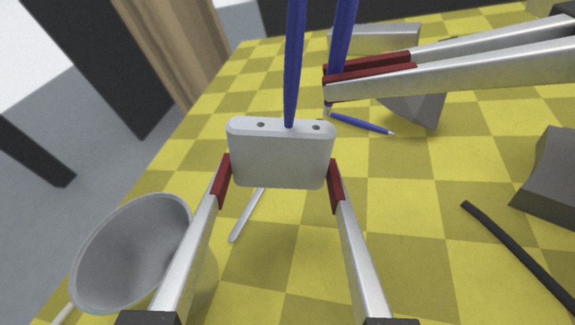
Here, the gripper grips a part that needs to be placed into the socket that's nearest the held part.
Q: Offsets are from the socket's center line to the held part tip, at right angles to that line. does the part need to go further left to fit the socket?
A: yes
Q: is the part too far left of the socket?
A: no
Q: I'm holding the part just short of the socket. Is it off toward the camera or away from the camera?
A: It's off away from the camera.
